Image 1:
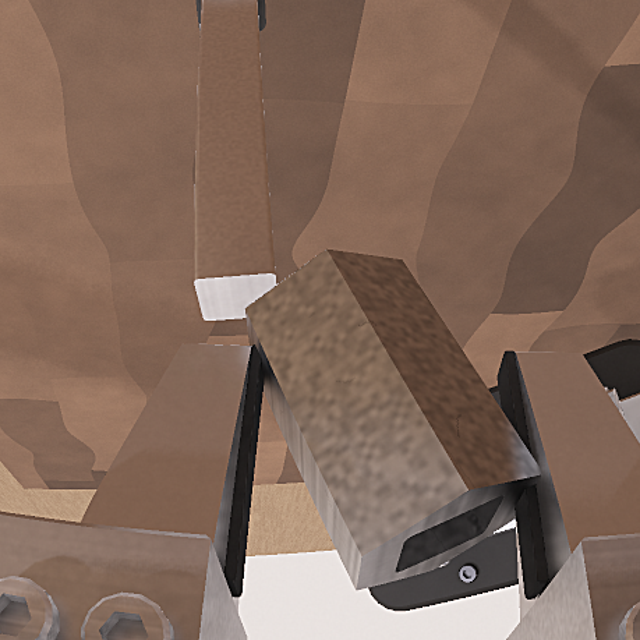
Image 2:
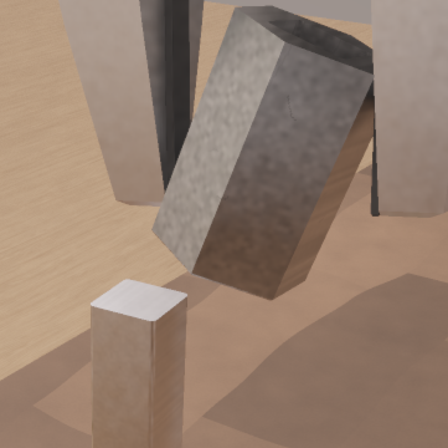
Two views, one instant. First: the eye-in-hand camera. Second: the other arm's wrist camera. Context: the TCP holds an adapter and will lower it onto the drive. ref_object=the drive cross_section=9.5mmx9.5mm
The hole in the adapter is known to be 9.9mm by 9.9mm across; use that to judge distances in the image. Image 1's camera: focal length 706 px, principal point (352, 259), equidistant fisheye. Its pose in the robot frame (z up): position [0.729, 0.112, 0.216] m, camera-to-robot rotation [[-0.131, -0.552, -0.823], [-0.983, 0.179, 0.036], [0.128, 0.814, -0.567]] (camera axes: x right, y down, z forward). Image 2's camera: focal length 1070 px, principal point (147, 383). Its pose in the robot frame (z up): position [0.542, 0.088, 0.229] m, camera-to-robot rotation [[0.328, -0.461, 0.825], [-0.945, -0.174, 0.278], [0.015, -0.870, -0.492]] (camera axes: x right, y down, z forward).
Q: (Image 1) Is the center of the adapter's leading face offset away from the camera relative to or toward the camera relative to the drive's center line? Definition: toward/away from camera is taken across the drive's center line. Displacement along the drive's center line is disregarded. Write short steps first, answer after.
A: Image 1: leading end at (324, 312), drive at (237, 298)
Image 2: leading end at (228, 257), drive at (139, 299)
Let g be the gap along the axis, d the offset away from image 1's camera, and s the offset to the right in image 1
s ≈ 9.7 mm
In image 1 it looks 1.9 mm out along the axis: 0.84 g + 0.53 d - 0.04 s = 1.9
In image 2 it looks 5.3 mm out along the axis: 0.91 g - 0.37 d - 0.21 s = 5.3
Solving: g = 6.0 mm, d = -5.1 mm
Answer: toward
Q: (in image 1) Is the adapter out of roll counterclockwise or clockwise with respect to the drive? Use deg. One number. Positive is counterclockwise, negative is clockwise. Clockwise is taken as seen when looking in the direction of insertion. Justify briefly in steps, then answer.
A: Across its leading end, its midline runs from (247, 336) to (396, 288)
Matched to the drive, that would run from (248, 338) to (396, 286)
So it's rolled about 2° clockwise
Answer: -2
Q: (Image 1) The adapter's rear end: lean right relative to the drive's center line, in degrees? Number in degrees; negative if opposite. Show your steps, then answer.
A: Leading end at (324, 312)
20 mm back along its center line: (407, 462)
If it were straight, that would be at (347, 487)
The difference has a component of 60.0 px right
At about 10.38 px/mm, that's 60.0 / 10.38 = 5.8 mm
Its rear end leans asin(5.8 / 20) = 17° that way, so its leading end points left
Answer: 17
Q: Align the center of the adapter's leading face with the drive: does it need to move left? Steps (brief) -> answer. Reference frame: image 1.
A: Leading end at (324, 312), drive at (237, 298)
Gap along the axis ≈ 6.0 mm
Pushed straight on, it lands at (318, 267)
Its miss has a component of 83.2 px right
Scale that way ≈ 8.54 px/mm
Offset = 83.2 / 8.54 = 9.7 mm
Answer: yes
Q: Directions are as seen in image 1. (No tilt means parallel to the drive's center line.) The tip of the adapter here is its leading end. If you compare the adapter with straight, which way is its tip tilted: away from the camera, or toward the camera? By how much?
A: Away from the camera, 8 degrees
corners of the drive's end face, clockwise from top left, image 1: (193, 279), (275, 272), (279, 315), (204, 321)
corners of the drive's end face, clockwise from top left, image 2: (88, 304), (126, 278), (189, 294), (153, 322)
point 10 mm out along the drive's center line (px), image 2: (140, 225)
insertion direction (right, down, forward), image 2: [-0.02, 0.87, 0.49]
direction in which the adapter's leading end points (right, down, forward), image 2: [-0.33, 0.81, 0.49]
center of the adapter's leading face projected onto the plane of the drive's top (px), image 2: (225, 301)
